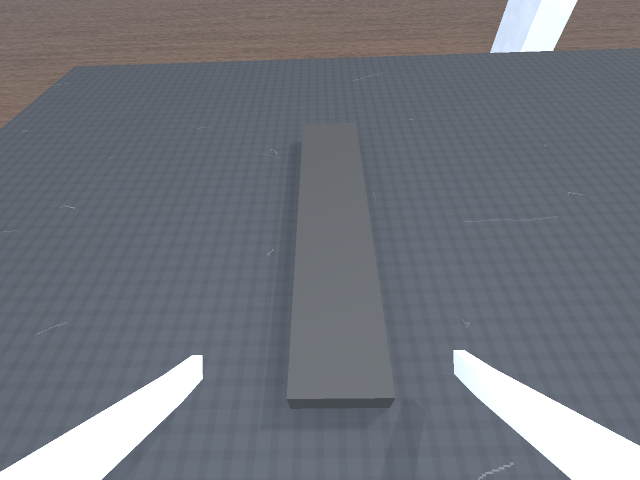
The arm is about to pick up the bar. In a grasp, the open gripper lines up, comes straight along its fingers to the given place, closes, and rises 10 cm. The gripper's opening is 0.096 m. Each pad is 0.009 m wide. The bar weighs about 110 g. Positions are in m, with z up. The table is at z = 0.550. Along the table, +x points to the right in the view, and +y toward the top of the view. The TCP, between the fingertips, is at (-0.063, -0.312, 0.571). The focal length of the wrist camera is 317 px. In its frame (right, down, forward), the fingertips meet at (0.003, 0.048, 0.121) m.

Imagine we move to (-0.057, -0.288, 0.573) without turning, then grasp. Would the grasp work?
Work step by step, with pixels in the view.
Open fingertips: (228, 309) and (454, 304)
Their height above the table: 0.023 m
Way in: clear.
Between the pads: nothing. They close 0.006 m short of it.
Answer: No.
